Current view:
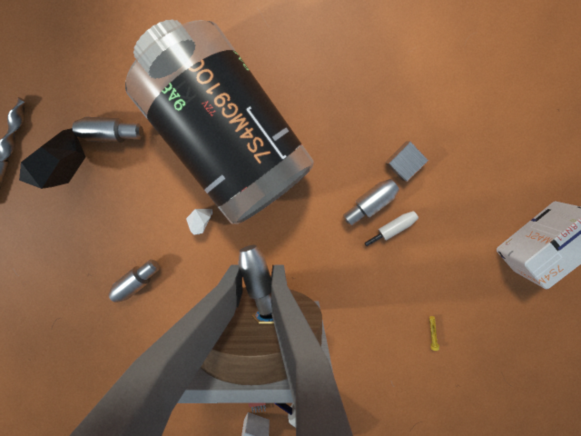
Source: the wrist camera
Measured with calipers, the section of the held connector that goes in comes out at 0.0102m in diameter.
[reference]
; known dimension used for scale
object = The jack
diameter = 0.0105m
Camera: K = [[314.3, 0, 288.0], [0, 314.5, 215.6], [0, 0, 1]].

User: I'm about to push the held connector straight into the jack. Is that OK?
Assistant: No. Swing the held connector's tail end 15 degrees to the right, pivoting on its tip. Shift the held connector 2 mm further from the camera. Then push it straight in.
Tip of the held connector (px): (267, 312)
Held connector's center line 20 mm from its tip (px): (258, 282)
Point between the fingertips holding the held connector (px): (257, 278)
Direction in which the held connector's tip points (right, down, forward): [0.26, 0.94, 0.22]
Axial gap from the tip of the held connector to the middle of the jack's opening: 3 mm
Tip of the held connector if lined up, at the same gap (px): (268, 310)
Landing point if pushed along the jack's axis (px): (267, 316)
